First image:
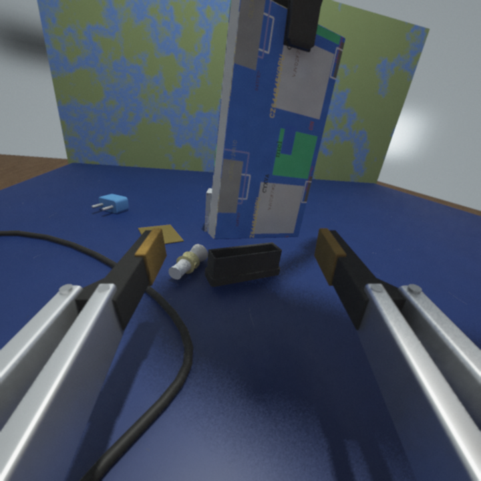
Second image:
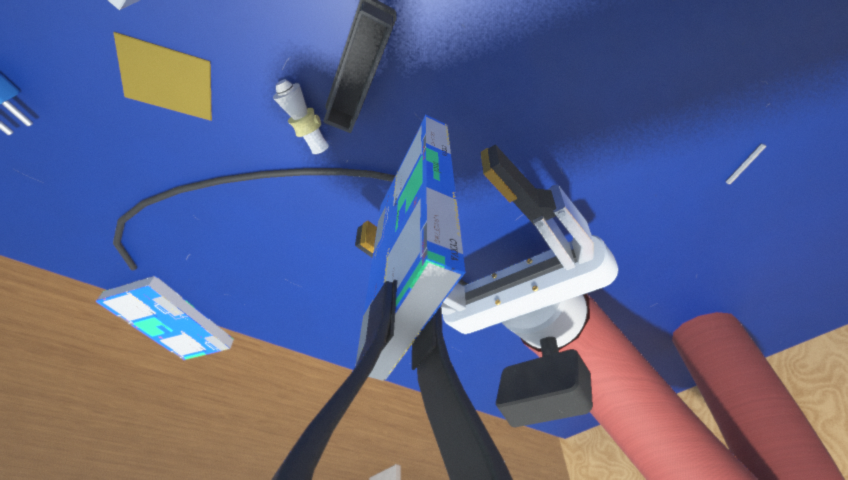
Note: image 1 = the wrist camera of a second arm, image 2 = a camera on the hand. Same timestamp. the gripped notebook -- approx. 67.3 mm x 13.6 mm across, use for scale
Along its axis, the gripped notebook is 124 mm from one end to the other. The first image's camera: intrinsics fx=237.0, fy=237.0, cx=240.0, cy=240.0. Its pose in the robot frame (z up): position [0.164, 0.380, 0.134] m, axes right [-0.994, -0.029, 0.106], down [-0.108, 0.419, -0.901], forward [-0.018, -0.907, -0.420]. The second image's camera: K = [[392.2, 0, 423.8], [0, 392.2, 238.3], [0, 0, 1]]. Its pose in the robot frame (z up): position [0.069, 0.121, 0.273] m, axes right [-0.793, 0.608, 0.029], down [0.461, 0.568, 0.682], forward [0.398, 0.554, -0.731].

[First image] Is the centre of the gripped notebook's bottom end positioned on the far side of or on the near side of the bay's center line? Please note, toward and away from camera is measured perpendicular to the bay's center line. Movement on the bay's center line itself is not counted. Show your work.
The first image: tip at [255, 234], bay at [246, 249]
The second image: tip at [411, 167], bay at [355, 78]
Let g be the gap along the axis, d the offset away from the first image's camera, and s the offset to the right in the first image
s ≈ 5.8 mm
In the first image it looks 11.4 mm out along the axis: 0.89 g + 0.45 d - 0.01 s = 11.4
In the second image it looks 45.6 mm across the axis (right is positive): -0.82 d + 0.58 s = 45.6
Solving: g = 38.9 mm, d = -51.5 mm
Answer: Near side

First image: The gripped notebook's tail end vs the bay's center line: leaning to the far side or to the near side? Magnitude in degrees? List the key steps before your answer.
If it were straight, the gripped notebook would be seen about 67° from end-on
It's seen about 72° from end-on
Its tail end leans 72 - 67 = 5° to the far side, so its tip points to the near side
Answer: 5° to the far side

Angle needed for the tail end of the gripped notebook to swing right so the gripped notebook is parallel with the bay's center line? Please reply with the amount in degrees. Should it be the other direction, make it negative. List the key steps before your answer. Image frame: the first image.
Tip at [255, 234]
50 mm back along its center line: [268, 162]
If it were straight, that would be at [266, 162]
The difference has a component of 2.1 px right
At about 1.58 px/mm, that's 2.1 / 1.58 = 1.3 mm
Its tail end leans asin(1.3 / 50) = 1° that way, so its tip points left
Answer: -1

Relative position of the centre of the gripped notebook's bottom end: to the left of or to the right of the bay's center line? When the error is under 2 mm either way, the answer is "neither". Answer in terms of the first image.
Right

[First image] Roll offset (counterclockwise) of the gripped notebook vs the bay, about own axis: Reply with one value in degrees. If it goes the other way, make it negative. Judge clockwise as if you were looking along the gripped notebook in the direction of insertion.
0
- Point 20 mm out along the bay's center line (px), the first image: [248, 231]
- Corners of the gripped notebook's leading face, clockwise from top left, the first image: [208, 232], [287, 231], [297, 237], [214, 239]
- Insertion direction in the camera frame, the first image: [-0.11, 0.90, 0.42]
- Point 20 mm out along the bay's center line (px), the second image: [351, 91]
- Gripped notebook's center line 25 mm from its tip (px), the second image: [410, 188]
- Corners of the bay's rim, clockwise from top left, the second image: [362, 15], [387, 28], [348, 129], [327, 120]
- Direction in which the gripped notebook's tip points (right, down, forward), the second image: [0.00, -0.61, 0.79]
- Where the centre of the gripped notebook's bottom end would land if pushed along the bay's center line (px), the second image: [411, 136]
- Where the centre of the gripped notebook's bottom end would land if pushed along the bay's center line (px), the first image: [248, 280]

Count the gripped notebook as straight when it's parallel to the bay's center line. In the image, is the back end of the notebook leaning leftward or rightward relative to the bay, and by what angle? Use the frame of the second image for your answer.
Leftward, 2°

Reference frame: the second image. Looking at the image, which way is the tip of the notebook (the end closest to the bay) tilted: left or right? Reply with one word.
right

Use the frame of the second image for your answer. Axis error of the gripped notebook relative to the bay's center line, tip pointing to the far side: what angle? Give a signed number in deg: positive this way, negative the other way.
5

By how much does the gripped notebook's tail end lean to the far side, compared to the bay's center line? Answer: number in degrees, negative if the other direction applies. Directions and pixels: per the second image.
-5
